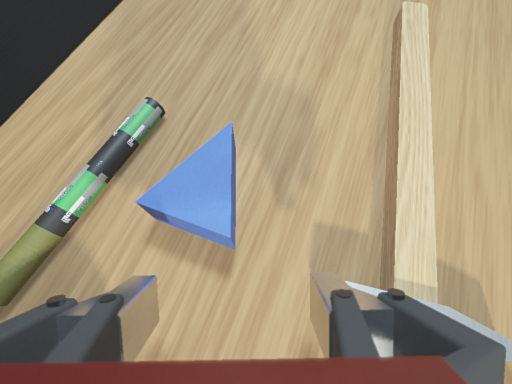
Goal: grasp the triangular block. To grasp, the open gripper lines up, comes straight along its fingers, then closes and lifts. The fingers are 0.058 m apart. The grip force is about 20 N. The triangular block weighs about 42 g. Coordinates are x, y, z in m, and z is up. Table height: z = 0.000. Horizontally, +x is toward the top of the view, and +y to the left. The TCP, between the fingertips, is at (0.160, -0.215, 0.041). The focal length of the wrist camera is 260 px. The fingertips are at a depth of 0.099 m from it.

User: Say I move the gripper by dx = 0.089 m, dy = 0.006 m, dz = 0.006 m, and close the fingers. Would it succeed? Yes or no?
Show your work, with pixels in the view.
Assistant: Open fingertips: (168, 106) and (284, 103)
Their height above the table: 0.048 m
Way in: clear.
Between the pads: nothing. They close 0.017 m short of it.
Answer: No

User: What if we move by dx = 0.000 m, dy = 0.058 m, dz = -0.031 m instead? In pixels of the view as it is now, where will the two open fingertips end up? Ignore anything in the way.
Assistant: (63, 301) and (180, 298)

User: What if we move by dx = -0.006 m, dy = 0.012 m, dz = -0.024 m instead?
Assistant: (149, 315) and (276, 313)
